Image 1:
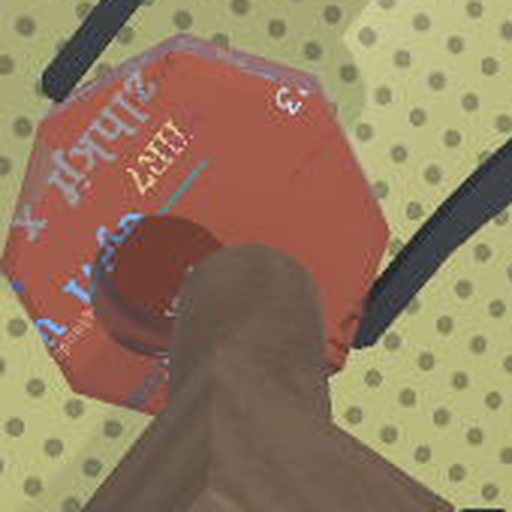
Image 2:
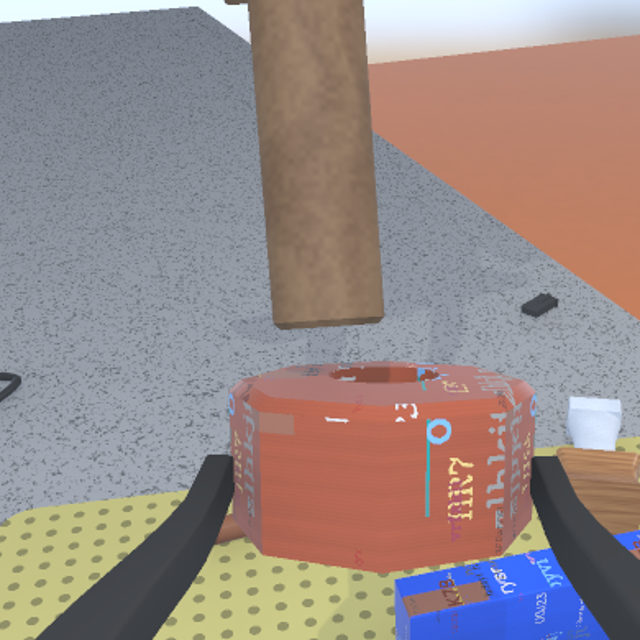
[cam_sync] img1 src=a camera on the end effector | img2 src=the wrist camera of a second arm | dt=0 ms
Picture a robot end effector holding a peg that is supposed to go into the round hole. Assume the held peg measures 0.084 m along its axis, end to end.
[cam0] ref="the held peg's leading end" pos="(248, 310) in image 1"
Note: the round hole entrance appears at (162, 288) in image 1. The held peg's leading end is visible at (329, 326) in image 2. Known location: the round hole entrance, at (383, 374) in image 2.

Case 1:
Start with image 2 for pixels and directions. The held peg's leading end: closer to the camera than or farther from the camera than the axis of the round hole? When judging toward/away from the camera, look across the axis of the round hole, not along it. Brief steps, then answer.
Image 2: leading end at (329, 326), round hole at (383, 374)
Image 1: leading end at (248, 310), round hole at (162, 288)
Let g be the gap along the axis, d the offset away from image 2's camera, and s the offset to the right in image 2
s ≈ -9.0 mm
In image 2 it looks 7.6 mm out along the axis: 0.99 g + 0.15 d = 7.6
In image 1 it looks 0.7 mm out along the axis: 0.25 g + 0.86 d - 0.44 s = 0.7
Solving: g = 8.6 mm, d = -6.3 mm
=> closer
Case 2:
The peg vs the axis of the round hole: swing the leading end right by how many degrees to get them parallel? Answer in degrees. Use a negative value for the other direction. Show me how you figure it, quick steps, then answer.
Leading end at (329, 326)
30 mm back along its center line: (315, 136)
If it were straight, that would be at (328, 133)
The difference has a component of 13.2 px left
At about 6.4 px/mm, that's 13.2 / 6.4 = 2.1 mm
Its tail end leans asin(2.1 / 30) = 4° that way, so its leading end points right
=> -4
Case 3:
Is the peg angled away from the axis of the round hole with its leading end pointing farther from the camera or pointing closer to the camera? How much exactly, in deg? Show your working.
Leading end at (329, 326)
30 mm back along its center line: (315, 136)
If it were straight, that would be at (328, 133)
The difference has a component of 2.1 px farther from the camera
At about 0.74 px/mm, that's 2.1 / 0.74 = 2.8 mm
Its tail end leans asin(2.8 / 30) = 5° that way, so its leading end points closer to the camera
=> closer, 5°
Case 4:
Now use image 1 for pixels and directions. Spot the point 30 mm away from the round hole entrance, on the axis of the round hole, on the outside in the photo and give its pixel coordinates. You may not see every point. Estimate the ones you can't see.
(150, 354)
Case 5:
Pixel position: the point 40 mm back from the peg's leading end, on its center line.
(247, 455)
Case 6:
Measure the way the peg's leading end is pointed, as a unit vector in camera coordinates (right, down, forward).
[-0.01, -0.43, 0.90]
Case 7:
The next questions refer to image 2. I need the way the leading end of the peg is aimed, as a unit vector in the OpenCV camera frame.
[0.07, 0.99, 0.10]
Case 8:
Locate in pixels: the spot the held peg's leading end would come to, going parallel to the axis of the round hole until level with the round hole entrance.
(329, 380)
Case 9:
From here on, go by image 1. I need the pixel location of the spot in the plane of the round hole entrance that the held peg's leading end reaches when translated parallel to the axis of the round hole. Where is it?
(248, 292)
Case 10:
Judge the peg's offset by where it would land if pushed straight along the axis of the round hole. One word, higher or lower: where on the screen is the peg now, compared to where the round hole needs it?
lower
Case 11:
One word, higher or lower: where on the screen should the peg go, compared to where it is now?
higher
